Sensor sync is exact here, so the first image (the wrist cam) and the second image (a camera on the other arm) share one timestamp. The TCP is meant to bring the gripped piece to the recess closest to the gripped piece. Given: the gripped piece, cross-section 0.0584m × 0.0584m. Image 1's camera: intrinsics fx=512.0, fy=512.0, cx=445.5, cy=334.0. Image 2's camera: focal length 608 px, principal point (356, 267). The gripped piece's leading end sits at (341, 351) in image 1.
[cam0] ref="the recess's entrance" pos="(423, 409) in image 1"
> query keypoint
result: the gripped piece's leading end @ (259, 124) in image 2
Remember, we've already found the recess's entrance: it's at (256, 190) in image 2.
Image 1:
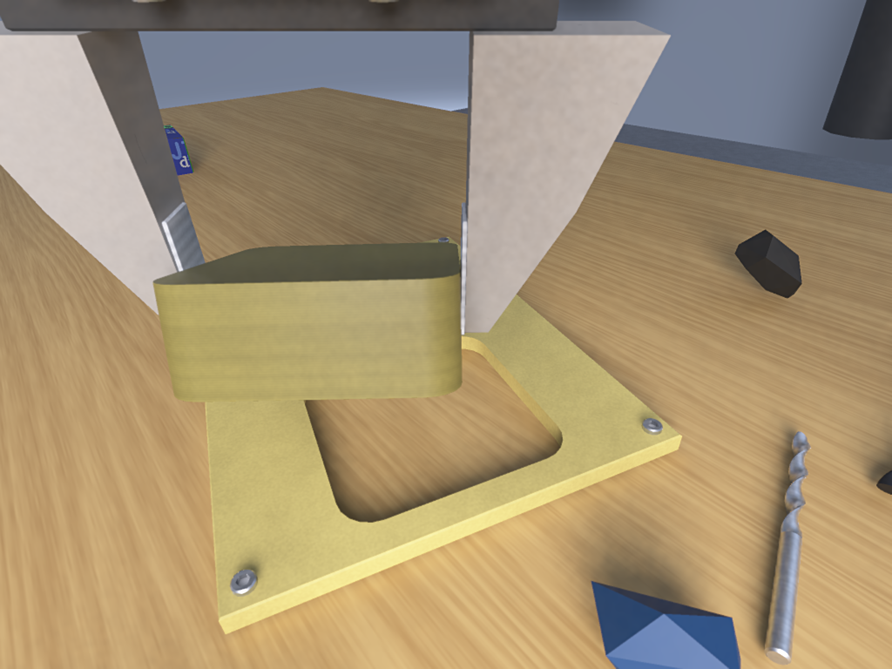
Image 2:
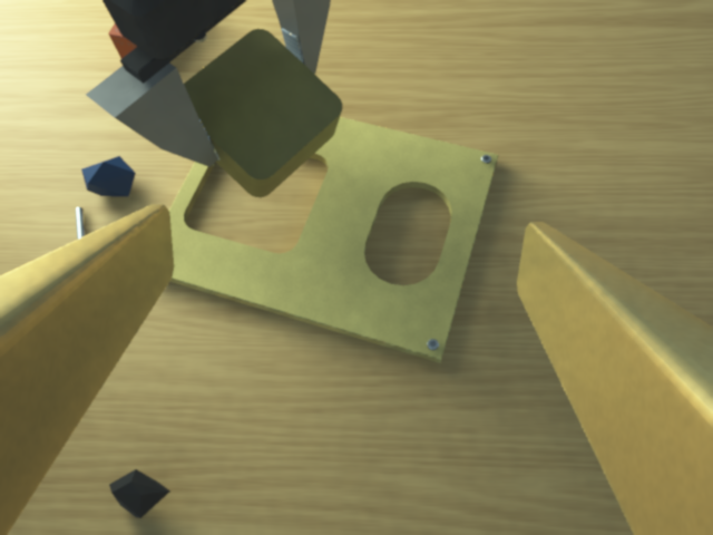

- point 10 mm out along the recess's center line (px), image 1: (421, 382)
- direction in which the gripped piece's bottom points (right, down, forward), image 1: [0.02, 0.96, 0.28]
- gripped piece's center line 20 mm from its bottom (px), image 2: (260, 104)
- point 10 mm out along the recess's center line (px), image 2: (253, 180)
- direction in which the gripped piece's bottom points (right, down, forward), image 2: [-0.18, 0.24, 0.95]
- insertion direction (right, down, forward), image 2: [0.04, 0.43, 0.90]
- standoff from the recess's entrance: 28 mm
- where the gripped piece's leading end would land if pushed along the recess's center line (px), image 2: (268, 158)
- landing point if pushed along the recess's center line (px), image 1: (356, 435)
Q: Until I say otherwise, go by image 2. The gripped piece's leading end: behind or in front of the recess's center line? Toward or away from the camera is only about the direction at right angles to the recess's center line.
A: behind
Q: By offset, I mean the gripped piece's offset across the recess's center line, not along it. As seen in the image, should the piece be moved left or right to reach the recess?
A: Left
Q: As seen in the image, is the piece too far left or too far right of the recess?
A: Too far right
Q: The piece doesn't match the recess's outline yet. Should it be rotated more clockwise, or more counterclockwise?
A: It should be rotated more counterclockwise.
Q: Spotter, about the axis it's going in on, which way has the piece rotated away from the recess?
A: Clockwise
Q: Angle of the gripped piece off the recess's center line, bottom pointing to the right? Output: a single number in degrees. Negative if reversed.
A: -8
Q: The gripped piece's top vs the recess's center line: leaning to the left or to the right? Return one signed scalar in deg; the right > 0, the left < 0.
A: 8
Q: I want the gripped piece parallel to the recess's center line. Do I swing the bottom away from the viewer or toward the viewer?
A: toward
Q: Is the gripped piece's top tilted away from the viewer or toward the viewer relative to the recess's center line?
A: toward
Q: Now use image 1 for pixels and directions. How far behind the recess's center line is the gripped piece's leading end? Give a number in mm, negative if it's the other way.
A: -7
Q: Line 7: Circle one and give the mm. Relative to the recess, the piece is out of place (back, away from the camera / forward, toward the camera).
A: Forward, toward the camera, 7 mm
